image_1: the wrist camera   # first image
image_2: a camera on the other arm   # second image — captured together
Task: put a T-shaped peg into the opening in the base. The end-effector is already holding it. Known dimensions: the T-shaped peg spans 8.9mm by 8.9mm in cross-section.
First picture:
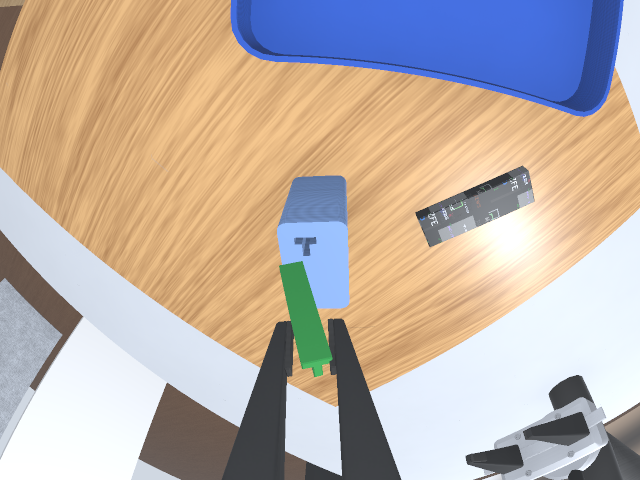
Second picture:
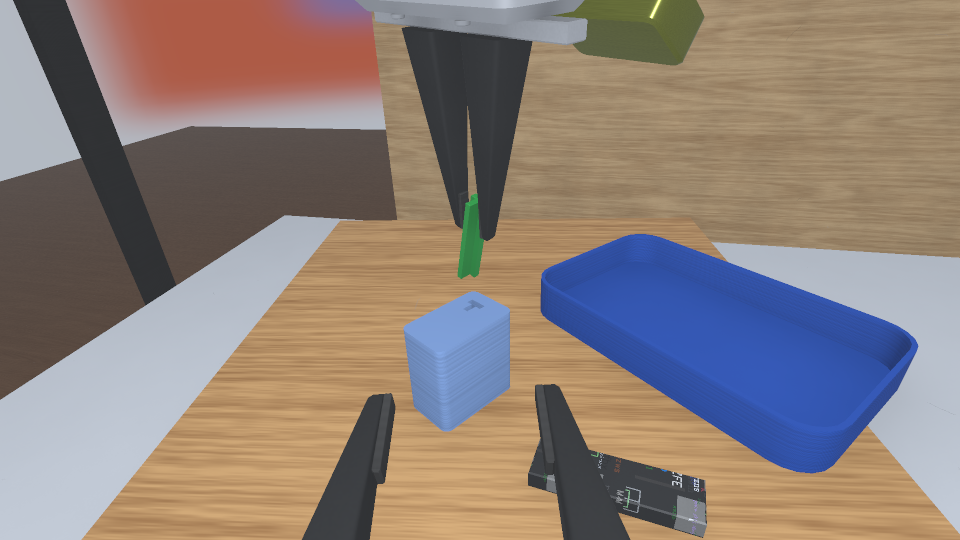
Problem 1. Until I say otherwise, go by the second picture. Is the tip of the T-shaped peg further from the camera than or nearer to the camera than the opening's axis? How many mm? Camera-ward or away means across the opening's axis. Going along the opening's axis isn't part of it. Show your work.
The second picture: tip at (465, 274), opening at (471, 306)
The first picture: tip at (291, 271), opening at (305, 246)
Let g be the gap along the axis, d the offset away from the second picture's camera, and s the offset to the right in the second picture
s ≈ -2.2 mm
In the second picture it looks 15.8 mm out along the axis: 0.84 g + 0.54 d = 15.8
In the first picture it looks -3.7 mm across the axis (right is positive): -0.88 d + 0.47 s = -3.7
Solving: g = 16.9 mm, d = 3.0 mm
Answer: 3.0 mm further
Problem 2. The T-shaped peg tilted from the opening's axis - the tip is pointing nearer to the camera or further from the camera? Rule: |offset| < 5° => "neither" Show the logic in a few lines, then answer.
If it were straight, the T-shaped peg would be seen about 61° from end-on
It's seen about 47° from end-on
Its rear end leans 61 - 47 = 14° nearer to the camera, so its tip points further from the camera
Answer: further
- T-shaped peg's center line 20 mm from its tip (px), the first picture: (301, 310)
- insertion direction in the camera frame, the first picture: [0.05, -0.54, 0.84]
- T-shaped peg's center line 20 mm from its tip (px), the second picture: (469, 243)
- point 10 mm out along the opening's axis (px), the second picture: (471, 289)
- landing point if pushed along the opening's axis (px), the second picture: (467, 303)
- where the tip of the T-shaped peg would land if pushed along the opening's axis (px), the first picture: (296, 246)
